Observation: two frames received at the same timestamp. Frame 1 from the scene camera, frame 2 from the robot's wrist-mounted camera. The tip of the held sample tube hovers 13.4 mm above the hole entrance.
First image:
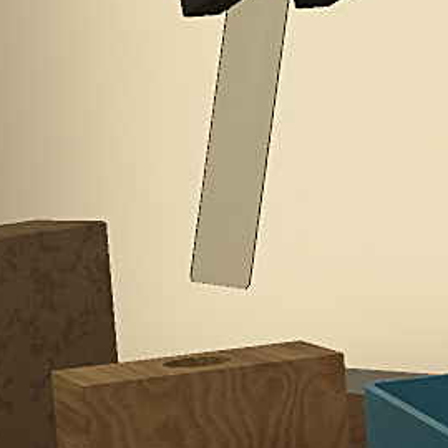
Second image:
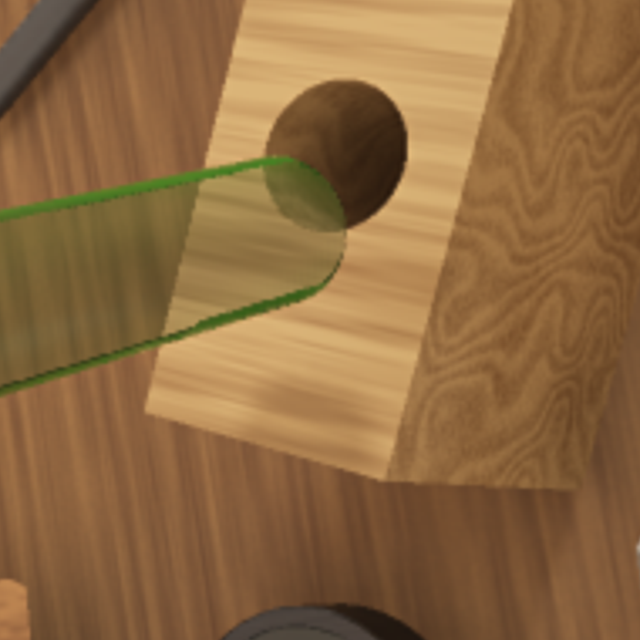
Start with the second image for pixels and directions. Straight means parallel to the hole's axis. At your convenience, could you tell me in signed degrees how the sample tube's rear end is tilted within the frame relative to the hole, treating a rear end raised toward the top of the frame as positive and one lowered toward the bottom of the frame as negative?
-14°
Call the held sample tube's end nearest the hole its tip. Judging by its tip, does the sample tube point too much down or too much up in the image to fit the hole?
up
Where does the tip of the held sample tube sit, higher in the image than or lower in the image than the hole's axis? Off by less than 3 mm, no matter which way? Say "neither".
Lower
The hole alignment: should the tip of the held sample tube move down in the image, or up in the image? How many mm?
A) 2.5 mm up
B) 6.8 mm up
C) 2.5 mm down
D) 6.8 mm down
B
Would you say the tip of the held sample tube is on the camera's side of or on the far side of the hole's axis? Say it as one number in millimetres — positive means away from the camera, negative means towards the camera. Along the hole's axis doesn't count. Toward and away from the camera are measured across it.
-5.1
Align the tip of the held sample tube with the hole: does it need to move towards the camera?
No
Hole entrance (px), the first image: [196, 362]
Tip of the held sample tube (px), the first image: [219, 285]
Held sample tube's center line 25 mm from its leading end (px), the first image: [237, 155]
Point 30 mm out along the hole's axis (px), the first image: [183, 204]
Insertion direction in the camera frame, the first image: [0.08, 0.99, 0.11]
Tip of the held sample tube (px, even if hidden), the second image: [281, 229]
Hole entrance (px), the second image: [333, 155]
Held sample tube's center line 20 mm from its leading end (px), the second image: [141, 265]
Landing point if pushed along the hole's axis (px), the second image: [361, 248]
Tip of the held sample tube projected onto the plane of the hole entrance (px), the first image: [224, 355]
